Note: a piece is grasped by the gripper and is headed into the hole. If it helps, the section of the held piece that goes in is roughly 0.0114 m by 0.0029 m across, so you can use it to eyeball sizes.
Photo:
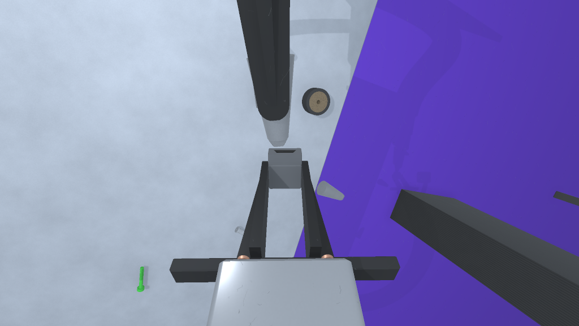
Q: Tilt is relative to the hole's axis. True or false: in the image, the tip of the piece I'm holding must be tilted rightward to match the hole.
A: False
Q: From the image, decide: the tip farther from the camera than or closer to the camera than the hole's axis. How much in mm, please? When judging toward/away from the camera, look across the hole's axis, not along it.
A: 2.0 mm closer
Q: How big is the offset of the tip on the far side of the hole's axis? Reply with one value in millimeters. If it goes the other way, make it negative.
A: -2.0
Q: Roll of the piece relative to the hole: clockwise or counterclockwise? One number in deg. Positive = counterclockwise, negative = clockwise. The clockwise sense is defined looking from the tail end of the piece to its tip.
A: 4
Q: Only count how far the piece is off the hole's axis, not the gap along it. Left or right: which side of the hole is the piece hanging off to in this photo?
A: left
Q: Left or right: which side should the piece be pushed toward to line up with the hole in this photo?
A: right
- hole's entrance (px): [284, 151]
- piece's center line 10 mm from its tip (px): [277, 130]
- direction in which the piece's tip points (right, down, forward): [0.07, 0.89, 0.46]
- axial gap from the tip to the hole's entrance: 4.3 mm
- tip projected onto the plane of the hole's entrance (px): [278, 152]
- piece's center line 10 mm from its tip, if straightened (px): [278, 130]
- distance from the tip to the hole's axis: 4.3 mm
